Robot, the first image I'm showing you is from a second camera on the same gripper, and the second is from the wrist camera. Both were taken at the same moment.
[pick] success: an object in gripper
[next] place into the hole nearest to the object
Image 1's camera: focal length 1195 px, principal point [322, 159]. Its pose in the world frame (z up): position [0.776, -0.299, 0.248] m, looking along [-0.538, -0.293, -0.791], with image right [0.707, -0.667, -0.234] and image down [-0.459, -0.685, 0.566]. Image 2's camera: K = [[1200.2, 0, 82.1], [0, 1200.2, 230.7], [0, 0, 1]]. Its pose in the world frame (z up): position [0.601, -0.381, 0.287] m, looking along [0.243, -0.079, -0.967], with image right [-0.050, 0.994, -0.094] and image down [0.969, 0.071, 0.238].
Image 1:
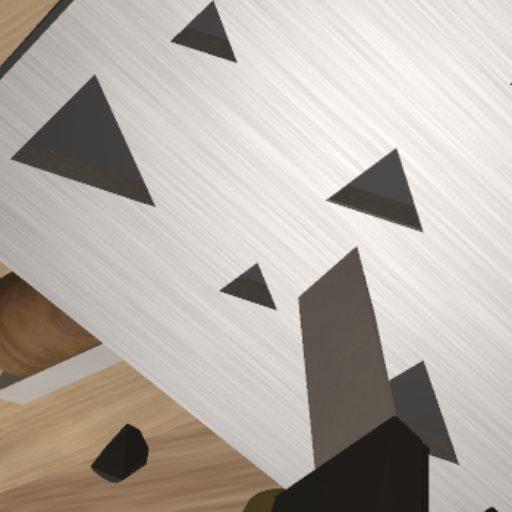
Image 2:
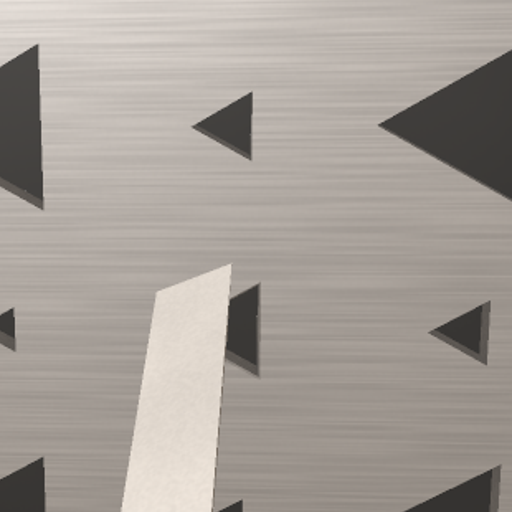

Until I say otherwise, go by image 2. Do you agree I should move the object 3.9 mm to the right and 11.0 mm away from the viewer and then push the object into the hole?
No. Tilt the object's rear end 5.0° to the right and 20.9° toward the viewer, pivoting on its tip. Twist it 2.7° anticlockwise, as seen from its rear end. Then make that move, and slide it straight in.
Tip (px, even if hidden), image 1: [342, 283]
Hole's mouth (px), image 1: [381, 194]
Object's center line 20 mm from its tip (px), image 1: [353, 346]
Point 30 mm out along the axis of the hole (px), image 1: [343, 309]
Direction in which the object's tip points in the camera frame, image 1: [-0.07, -0.39, 0.92]
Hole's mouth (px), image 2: [230, 331]
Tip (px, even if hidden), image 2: [205, 292]
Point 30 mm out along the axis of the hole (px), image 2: [235, 394]
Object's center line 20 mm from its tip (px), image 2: [196, 373]
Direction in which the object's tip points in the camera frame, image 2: [0.15, -0.57, 0.81]
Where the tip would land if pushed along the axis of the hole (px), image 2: [205, 272]
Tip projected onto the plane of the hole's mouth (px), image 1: [358, 239]

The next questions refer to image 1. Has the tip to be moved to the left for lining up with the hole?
No

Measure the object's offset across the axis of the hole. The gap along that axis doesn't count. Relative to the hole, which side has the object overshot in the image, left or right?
Left
